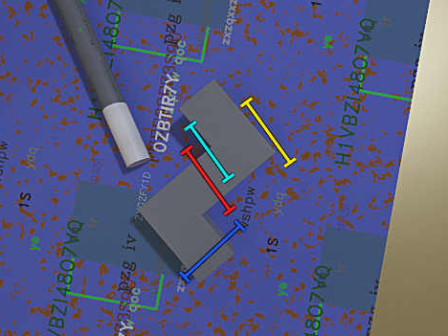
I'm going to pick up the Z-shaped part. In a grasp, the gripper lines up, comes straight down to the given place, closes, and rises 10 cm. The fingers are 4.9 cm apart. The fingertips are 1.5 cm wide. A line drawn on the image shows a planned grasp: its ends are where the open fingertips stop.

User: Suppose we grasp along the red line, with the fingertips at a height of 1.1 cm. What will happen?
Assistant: It's held firmly, and lifts cleanly.
